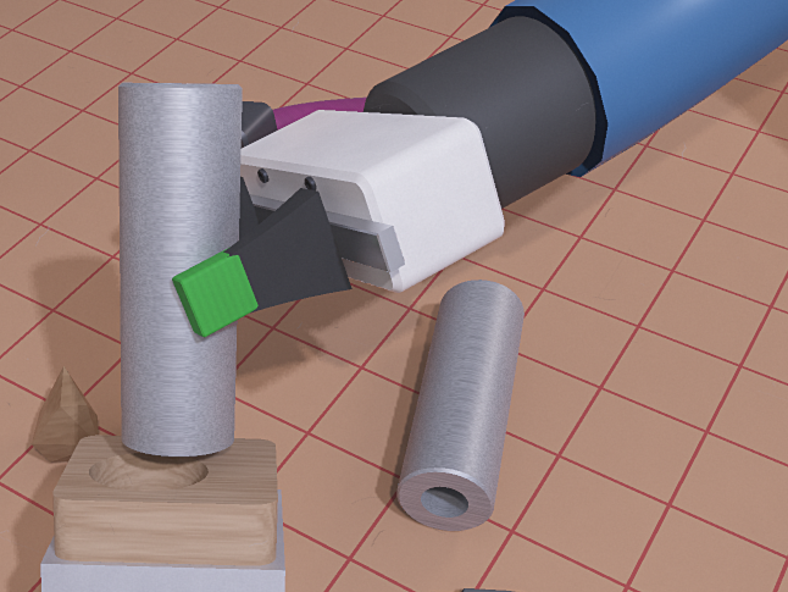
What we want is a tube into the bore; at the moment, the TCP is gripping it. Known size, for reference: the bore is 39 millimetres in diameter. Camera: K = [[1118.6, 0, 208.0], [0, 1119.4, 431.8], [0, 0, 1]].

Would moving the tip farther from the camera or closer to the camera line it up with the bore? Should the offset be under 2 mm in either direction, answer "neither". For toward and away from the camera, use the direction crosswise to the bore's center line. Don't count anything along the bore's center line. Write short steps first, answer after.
Tip at (177, 438), bore at (148, 470)
Gap along the axis ≈ 7.9 mm
Pushed straight in, it lands at (177, 460)
Its miss has a component of 10.0 px farther from the camera
Scale that way ≈ 0.96 px/mm
Offset = 10.0 / 0.96 = 10.4 mm
Answer: closer
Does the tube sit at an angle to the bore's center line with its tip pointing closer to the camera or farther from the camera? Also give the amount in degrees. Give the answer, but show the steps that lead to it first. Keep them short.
If it were straight, the tube would be seen about 73° from end-on
It's seen about 72° from end-on
Its rear end leans 73 - 72 = 1° closer to the camera, so its tip points farther from the camera
Answer: 1° farther
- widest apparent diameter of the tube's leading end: 112 px
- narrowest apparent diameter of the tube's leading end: 35 px
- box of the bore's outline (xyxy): [88, 452, 208, 491]
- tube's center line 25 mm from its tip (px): (178, 365)
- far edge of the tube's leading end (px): (177, 421)
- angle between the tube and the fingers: 66°
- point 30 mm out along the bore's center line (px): (148, 381)
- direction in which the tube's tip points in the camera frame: [-0.01, 0.95, 0.30]
